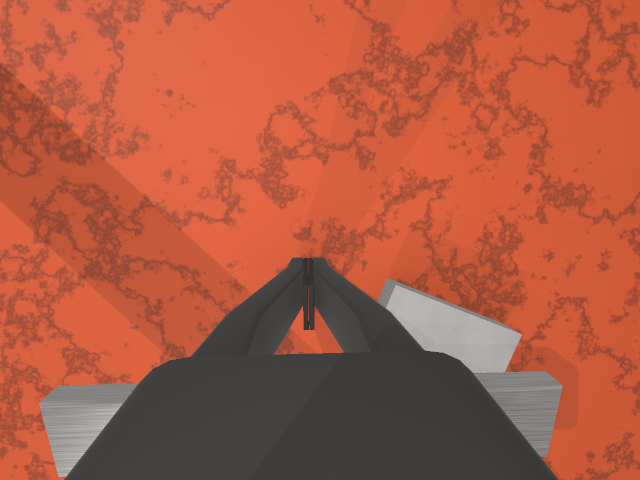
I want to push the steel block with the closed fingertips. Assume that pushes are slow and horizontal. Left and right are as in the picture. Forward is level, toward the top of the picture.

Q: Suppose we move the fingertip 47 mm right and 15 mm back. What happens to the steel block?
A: It slides along with almost no turn.

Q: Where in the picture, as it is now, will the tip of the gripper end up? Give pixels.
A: (394, 301)
